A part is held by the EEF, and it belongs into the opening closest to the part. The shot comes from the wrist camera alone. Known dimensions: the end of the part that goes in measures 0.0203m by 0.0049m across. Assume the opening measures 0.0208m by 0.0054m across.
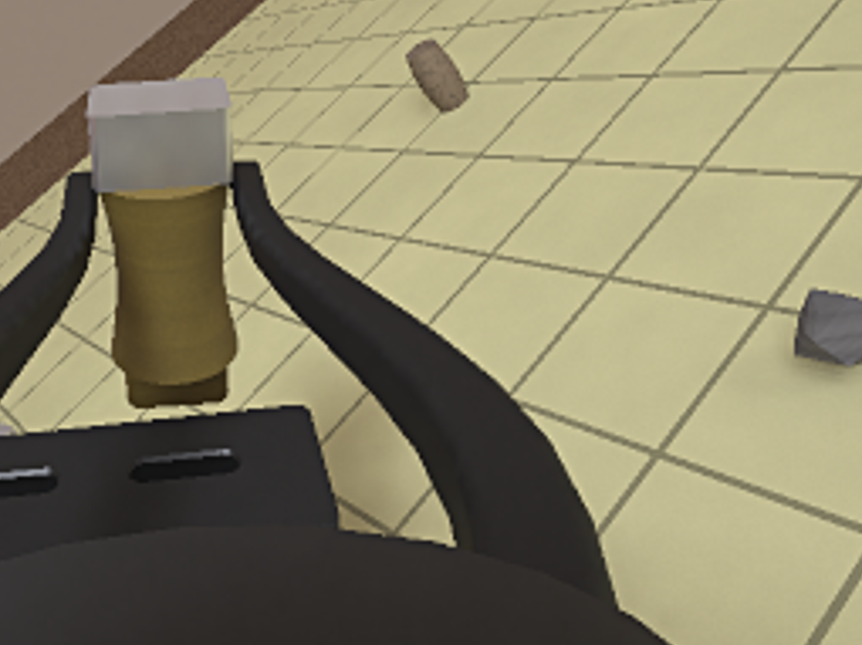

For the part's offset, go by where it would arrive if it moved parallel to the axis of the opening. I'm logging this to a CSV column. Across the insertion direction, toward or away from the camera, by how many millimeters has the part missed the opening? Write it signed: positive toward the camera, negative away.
-10.0
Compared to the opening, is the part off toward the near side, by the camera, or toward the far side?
Toward the far side, 10.0 mm.
